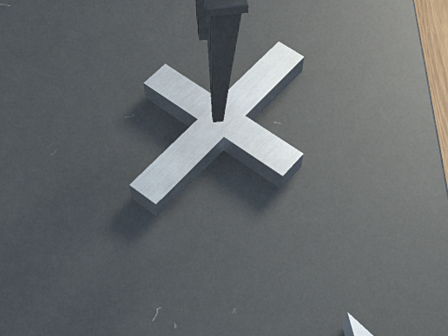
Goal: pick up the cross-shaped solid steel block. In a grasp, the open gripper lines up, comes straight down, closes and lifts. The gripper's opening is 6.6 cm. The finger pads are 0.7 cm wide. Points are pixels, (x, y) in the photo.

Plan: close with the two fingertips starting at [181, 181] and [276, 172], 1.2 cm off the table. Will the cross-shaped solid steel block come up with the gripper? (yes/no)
no
